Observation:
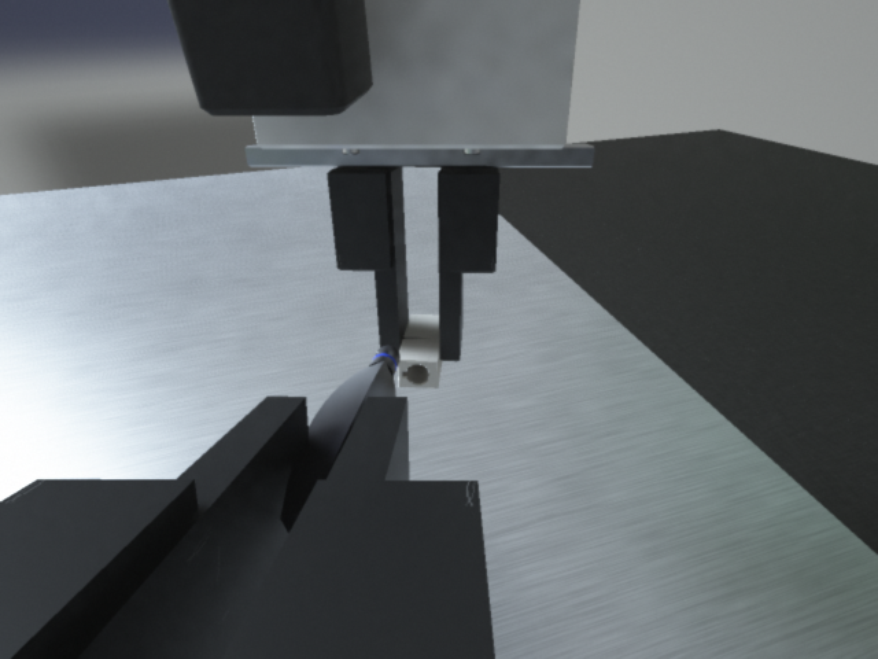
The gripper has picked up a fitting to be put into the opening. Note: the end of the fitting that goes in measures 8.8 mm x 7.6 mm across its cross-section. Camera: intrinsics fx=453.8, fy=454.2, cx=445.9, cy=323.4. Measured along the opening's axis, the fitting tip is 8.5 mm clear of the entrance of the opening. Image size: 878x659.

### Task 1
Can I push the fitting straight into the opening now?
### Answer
Not yet. Tilt the fitting's tail end 14° away from the camera, pivoting on its tip. Turn it 22° clockwise, as seen from its tail end. Move the fitting 11 mm right and 10 mm away from the camera. Then push it straight in.
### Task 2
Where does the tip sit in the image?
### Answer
[388, 356]
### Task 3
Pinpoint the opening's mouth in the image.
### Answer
[417, 374]
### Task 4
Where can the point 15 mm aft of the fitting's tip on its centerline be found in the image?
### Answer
[380, 373]
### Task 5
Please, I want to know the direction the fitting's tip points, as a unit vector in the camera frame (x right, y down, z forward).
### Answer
[0.03, -0.24, 0.97]
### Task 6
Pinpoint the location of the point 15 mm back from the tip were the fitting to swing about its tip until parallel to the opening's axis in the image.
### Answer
[378, 385]
